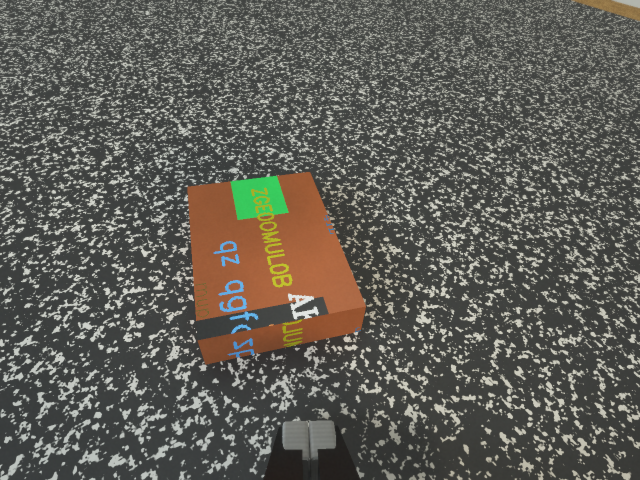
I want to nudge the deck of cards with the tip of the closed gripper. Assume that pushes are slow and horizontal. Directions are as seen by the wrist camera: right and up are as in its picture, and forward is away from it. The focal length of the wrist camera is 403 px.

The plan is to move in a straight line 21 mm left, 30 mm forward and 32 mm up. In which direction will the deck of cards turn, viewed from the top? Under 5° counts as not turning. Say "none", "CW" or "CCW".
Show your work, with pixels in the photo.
The push goes from [308, 431] to [255, 311].
In the photo, it goes mostly up.
The center of mass is at [266, 252]. Projected to the push's height, it's at [266, 257].
The push's line passes left of the center of mass.
Pushing up, left of the center of mass, turns it clockwise.
Answer: CW

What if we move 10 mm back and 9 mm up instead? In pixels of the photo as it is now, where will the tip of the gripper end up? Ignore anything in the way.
[307, 418]

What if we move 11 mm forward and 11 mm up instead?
[309, 384]

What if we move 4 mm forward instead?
[308, 425]
